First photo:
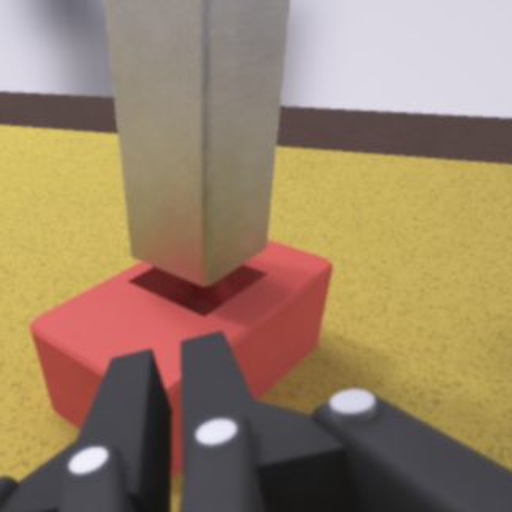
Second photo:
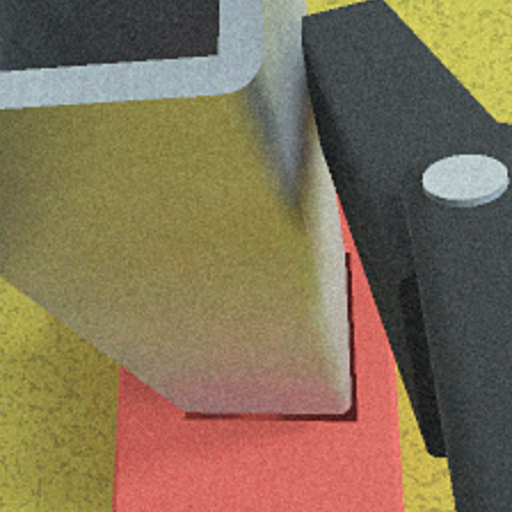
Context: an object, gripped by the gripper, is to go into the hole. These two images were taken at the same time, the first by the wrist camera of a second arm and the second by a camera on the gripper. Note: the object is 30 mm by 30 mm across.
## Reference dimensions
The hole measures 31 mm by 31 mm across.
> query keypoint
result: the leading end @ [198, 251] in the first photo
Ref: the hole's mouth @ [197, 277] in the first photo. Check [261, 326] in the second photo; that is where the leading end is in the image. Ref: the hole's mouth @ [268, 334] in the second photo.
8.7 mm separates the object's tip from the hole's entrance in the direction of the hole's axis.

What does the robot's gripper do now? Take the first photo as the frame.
It's lined up and straight, so guide it straight in.
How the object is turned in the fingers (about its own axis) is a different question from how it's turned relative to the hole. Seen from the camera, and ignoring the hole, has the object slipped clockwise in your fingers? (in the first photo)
Yes
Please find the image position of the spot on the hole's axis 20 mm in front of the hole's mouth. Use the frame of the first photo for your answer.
[197, 214]
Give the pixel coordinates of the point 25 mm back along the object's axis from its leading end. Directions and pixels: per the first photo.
[198, 163]
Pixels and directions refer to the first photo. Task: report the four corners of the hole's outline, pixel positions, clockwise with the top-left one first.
[126, 281], [192, 245], [268, 273], [204, 317]
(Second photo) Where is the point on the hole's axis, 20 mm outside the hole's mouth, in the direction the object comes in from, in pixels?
[254, 309]
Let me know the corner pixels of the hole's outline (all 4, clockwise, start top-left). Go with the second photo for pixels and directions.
[188, 256], [350, 252], [358, 422], [184, 419]
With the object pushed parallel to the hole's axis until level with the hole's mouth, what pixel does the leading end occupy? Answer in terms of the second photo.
[267, 336]
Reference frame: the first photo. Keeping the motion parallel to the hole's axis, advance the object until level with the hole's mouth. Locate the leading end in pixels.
[199, 277]
